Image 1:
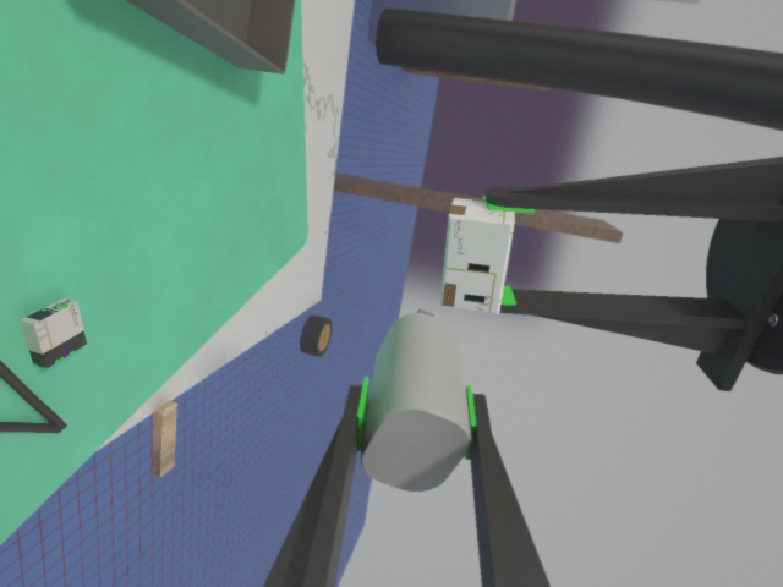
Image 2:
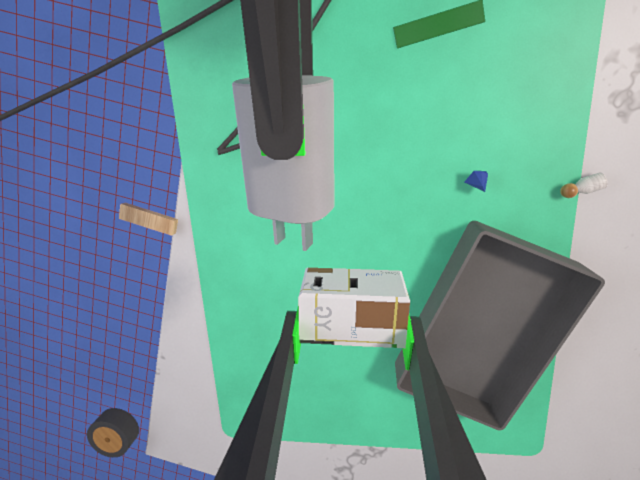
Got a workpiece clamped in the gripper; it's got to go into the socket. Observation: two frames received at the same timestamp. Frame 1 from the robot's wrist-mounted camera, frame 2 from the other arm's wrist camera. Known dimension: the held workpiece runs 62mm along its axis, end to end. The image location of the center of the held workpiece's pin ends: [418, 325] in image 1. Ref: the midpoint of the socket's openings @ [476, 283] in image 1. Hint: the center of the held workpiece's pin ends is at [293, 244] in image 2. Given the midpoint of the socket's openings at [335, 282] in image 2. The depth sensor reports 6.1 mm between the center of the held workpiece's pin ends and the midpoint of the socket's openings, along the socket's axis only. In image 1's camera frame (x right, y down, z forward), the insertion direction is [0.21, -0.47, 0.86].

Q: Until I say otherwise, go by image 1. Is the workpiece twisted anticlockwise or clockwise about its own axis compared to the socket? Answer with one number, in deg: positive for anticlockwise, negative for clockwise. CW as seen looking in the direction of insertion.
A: -21
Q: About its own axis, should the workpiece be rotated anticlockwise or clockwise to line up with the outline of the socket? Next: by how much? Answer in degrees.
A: 21 deg anticlockwise
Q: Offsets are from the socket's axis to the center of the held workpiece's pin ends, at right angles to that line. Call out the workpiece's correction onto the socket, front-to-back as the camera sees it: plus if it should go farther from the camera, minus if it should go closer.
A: -19.5 mm
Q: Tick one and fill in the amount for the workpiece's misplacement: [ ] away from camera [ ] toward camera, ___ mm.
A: Away from camera, 19.5 mm
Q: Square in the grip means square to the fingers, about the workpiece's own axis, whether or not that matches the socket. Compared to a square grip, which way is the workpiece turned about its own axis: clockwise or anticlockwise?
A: clockwise
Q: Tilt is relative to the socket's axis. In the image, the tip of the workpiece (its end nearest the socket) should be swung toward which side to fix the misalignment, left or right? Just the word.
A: right
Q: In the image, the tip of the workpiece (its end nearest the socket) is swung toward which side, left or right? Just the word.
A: left
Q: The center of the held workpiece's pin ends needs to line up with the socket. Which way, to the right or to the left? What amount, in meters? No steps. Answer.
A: 0.0176 m right
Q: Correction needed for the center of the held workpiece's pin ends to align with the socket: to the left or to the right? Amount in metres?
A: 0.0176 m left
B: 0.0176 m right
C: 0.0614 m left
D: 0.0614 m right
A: B
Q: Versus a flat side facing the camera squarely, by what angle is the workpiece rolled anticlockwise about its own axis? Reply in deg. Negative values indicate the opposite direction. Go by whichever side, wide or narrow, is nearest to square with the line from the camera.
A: -23
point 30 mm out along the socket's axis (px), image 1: [471, 327]
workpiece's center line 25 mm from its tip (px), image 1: [417, 366]
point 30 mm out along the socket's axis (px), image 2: [337, 200]
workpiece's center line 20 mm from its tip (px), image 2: [290, 198]
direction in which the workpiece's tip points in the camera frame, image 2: [0.02, 0.87, 0.49]
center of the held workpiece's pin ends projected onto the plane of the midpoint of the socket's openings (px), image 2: [294, 258]
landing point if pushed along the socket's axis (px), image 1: [421, 316]
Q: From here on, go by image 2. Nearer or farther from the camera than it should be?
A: farther
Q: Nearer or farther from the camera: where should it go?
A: nearer
